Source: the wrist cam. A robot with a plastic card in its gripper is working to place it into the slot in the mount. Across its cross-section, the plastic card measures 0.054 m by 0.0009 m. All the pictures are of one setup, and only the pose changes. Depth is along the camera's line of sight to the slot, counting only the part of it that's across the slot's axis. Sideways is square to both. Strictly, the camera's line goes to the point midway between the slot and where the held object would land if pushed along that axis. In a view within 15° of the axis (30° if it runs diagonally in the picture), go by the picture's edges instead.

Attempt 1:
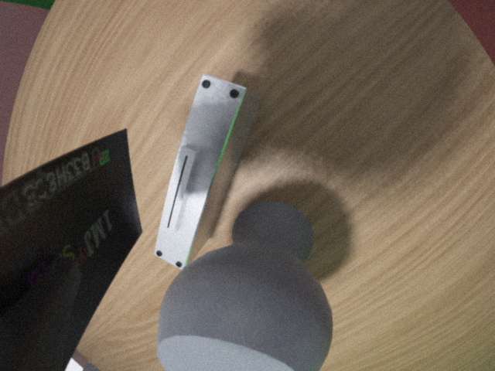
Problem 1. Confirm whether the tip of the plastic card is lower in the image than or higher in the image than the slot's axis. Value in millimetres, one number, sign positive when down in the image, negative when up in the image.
-16.7
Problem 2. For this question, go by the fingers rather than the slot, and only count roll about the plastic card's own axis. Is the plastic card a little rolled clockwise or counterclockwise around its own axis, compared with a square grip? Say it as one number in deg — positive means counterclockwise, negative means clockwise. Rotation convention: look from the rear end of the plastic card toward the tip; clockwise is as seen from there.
0
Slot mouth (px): (176, 194)
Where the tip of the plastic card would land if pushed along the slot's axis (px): (173, 165)

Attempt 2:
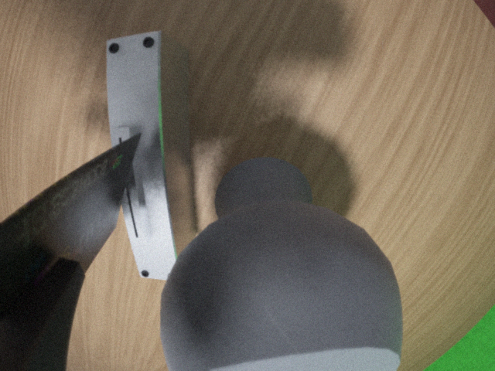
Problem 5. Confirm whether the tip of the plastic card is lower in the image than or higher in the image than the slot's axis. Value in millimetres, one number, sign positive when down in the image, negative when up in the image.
-3.5
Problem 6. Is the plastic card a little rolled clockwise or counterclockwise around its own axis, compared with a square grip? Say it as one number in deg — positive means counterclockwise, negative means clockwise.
-25
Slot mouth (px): (127, 191)
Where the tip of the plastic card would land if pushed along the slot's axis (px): (126, 183)

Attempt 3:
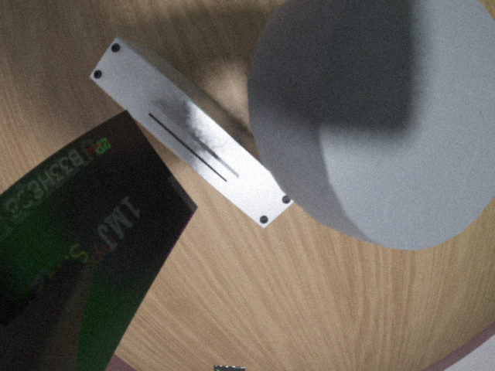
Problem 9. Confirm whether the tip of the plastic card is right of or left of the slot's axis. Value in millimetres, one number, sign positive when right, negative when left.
-6.4
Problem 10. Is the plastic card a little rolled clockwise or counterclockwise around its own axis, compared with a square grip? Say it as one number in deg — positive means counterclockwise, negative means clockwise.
33
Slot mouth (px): (187, 147)
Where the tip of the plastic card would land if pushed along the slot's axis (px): (175, 148)

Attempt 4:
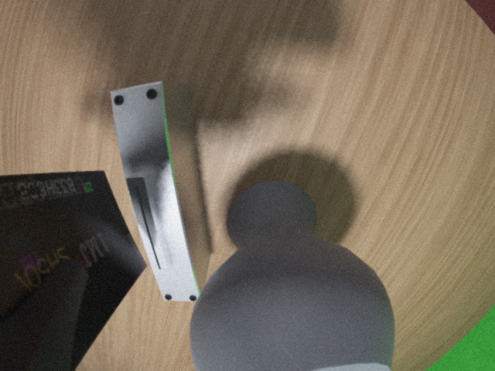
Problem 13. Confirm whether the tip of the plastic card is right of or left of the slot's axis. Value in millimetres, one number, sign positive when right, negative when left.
-14.6
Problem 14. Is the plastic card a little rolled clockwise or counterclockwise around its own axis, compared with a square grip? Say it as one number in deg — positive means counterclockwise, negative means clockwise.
24
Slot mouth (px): (148, 231)
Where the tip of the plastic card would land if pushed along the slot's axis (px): (129, 211)

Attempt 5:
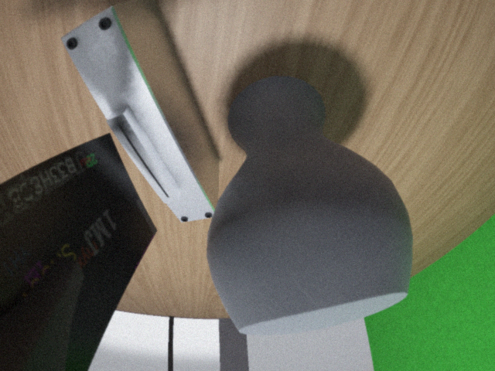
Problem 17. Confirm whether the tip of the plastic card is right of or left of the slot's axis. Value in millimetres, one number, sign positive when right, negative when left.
-3.7
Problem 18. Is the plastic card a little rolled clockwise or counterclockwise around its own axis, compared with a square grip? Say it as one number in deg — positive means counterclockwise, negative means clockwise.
20
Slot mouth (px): (145, 165)
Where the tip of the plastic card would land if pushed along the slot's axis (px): (139, 164)
